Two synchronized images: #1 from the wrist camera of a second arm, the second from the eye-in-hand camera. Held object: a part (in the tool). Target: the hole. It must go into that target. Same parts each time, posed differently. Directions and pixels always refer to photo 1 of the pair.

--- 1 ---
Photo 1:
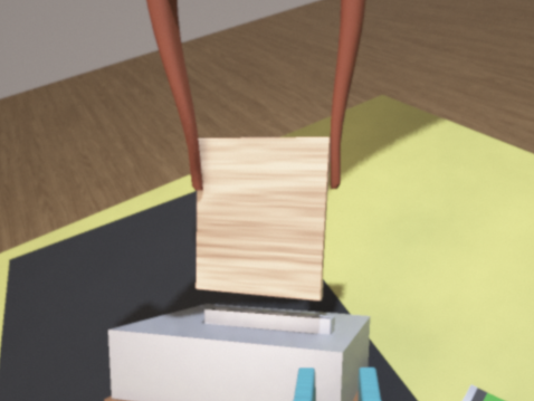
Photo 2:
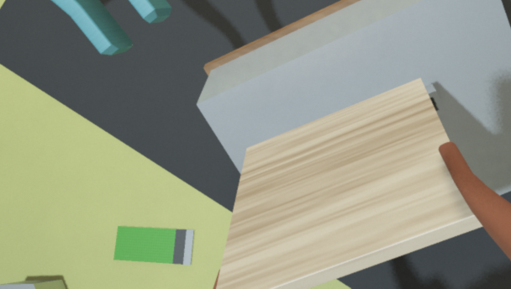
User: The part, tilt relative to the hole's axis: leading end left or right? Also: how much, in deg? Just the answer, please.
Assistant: left, 2°

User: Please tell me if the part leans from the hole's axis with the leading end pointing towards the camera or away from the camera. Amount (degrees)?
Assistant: 0°

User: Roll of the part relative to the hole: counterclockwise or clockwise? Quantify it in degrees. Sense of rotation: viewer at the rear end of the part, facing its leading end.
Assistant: clockwise, 1°

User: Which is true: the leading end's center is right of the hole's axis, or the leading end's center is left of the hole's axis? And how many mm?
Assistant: left, 5.8 mm

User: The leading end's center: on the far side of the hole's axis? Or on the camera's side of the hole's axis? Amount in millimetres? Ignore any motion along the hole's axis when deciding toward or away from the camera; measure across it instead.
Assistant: camera's side, 15.8 mm
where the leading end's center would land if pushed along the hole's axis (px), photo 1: (256, 318)

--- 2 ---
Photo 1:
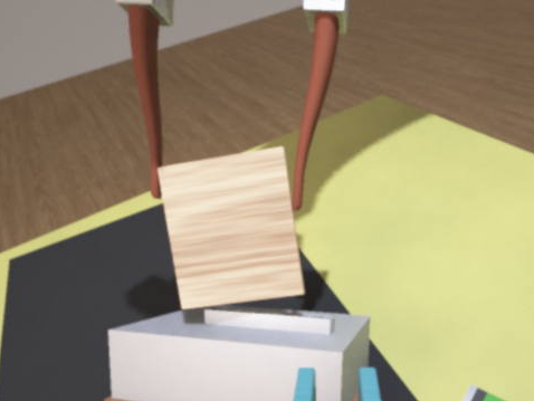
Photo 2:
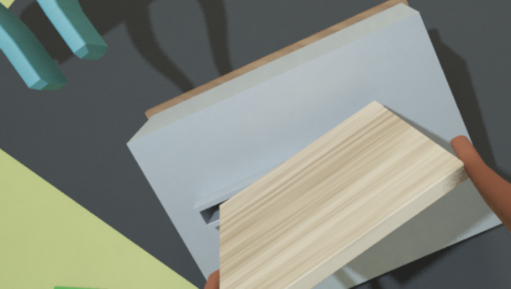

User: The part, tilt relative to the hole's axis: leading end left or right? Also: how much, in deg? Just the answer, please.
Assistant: right, 9°

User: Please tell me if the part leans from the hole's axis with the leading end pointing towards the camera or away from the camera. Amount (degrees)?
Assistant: towards, 4°

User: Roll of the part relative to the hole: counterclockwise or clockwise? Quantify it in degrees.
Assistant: counterclockwise, 8°

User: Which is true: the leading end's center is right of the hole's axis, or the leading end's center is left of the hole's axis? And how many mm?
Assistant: left, 13.0 mm

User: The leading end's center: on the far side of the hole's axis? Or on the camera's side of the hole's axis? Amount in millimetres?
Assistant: camera's side, 4.1 mm
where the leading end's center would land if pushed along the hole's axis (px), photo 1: (242, 314)

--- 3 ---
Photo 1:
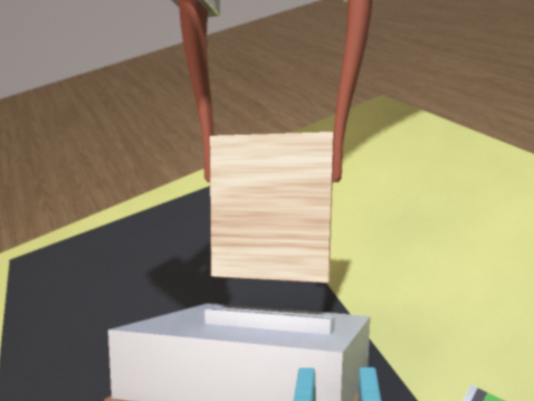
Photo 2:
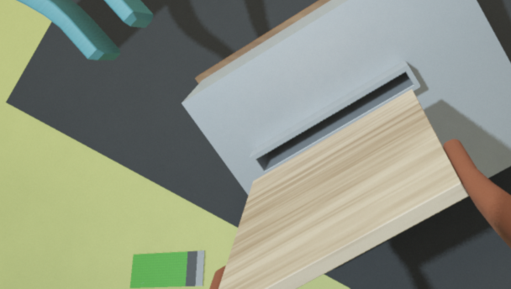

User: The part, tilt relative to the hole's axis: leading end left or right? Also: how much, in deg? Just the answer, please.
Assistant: 0°

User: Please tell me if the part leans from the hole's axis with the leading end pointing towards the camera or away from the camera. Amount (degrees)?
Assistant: 0°

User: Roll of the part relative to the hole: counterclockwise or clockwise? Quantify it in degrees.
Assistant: 0°

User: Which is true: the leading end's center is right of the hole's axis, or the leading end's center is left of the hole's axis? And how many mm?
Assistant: 0.0 mm

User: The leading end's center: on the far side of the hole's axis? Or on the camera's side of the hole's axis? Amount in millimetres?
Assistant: 0.0 mm
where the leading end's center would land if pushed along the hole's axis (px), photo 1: (268, 312)

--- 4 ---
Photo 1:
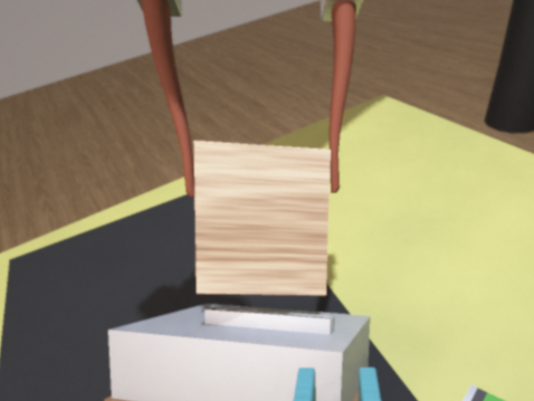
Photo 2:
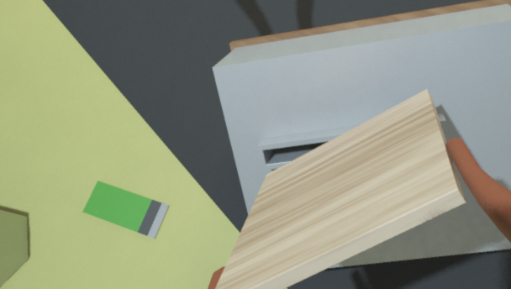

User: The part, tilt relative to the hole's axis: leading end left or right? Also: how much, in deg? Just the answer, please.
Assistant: 0°

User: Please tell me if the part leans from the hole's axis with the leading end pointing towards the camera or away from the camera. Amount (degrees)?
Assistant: 0°

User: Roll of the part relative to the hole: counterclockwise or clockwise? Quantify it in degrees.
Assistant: counterclockwise, 21°

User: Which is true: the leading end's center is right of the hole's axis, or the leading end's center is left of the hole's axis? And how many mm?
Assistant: left, 3.1 mm

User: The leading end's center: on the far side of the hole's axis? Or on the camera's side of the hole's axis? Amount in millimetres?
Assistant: camera's side, 7.1 mm
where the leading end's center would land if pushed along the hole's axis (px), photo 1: (262, 315)

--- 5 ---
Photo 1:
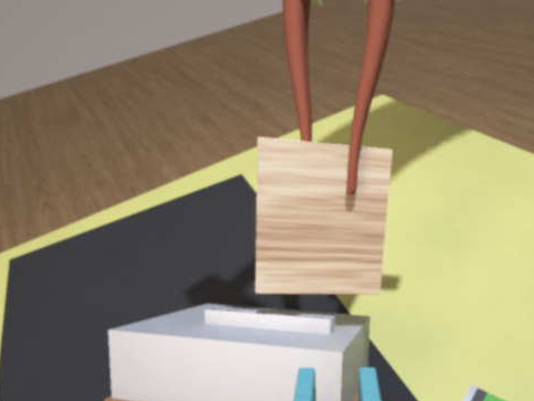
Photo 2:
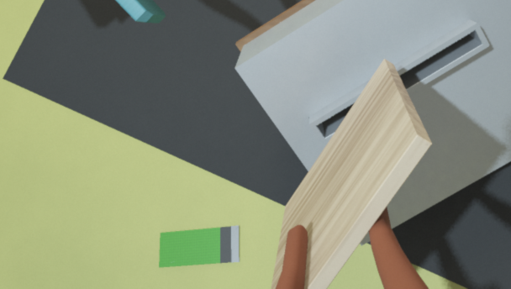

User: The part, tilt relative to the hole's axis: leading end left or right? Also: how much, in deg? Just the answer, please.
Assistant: left, 1°

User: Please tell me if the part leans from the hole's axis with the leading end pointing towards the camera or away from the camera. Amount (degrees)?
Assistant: away, 4°

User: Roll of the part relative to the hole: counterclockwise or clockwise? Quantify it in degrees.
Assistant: counterclockwise, 26°

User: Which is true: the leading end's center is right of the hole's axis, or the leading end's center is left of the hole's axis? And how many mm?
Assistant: right, 25.6 mm

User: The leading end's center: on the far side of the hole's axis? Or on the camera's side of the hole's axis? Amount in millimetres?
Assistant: camera's side, 8.0 mm
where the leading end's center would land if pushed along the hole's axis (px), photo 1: (318, 316)

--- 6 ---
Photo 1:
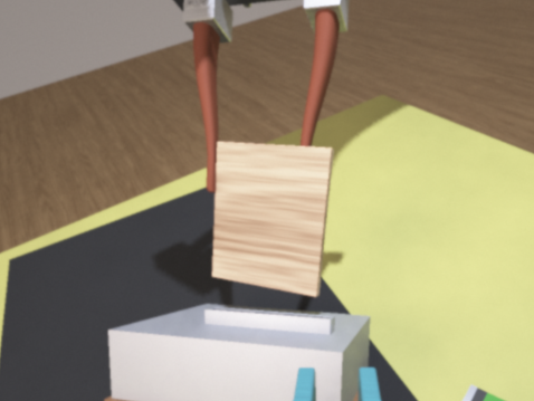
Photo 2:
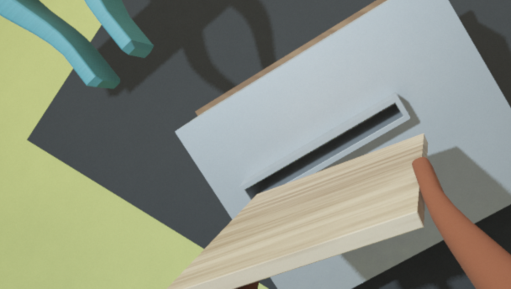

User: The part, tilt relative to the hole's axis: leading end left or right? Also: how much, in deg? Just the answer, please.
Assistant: left, 3°

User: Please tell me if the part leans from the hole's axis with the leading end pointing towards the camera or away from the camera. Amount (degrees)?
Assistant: away, 6°

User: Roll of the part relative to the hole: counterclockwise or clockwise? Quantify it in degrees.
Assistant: clockwise, 8°

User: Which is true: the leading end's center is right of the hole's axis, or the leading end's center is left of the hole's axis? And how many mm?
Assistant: left, 2.9 mm

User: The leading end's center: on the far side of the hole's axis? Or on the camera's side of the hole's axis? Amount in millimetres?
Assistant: far side, 6.6 mm
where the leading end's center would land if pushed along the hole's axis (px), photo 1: (263, 310)
